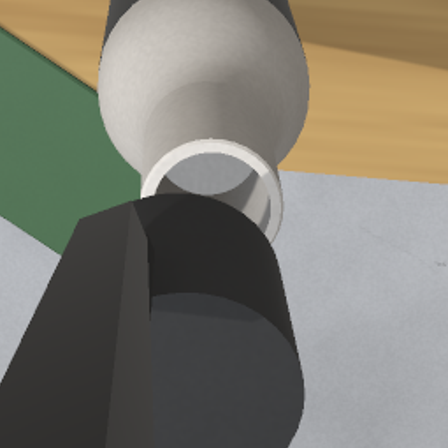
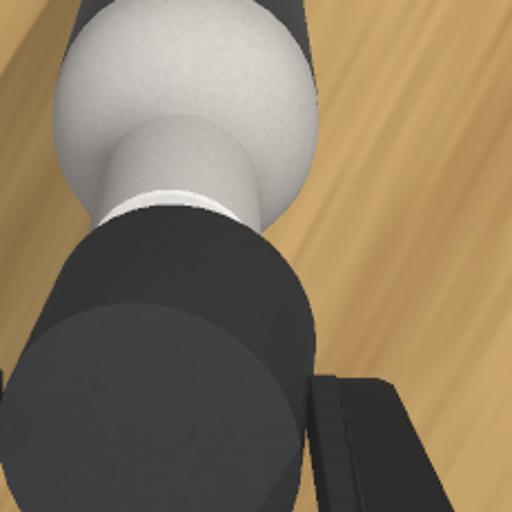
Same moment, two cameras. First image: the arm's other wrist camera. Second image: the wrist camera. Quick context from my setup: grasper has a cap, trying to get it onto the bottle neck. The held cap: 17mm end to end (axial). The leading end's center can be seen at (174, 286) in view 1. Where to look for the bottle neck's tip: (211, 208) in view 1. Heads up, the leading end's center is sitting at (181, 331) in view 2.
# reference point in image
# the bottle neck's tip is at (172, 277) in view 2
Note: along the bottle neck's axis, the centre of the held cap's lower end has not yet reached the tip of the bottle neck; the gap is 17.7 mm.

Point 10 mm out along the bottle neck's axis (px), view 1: (214, 249)
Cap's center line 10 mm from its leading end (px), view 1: (179, 350)
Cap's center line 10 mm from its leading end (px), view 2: (161, 397)
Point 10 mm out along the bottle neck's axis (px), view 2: (167, 331)
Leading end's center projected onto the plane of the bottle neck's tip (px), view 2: (187, 235)
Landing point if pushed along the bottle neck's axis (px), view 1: (174, 209)
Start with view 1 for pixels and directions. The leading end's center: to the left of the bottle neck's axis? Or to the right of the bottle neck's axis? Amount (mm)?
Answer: 4.3 mm left
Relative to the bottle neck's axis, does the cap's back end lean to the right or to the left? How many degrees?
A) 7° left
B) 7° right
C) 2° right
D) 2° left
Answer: C
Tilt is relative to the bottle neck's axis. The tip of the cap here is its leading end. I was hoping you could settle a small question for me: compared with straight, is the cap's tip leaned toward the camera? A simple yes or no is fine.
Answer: Yes
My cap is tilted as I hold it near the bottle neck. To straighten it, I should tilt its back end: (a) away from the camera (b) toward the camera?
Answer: b
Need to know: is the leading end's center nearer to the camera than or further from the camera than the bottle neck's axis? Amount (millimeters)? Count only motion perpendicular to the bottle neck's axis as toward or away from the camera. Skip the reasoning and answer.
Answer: 0.0 mm
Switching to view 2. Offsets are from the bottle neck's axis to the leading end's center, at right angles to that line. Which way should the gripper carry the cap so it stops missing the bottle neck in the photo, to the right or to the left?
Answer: It should carry it to the left.
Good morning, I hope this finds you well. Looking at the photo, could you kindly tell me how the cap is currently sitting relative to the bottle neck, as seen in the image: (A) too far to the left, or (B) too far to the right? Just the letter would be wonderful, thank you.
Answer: B
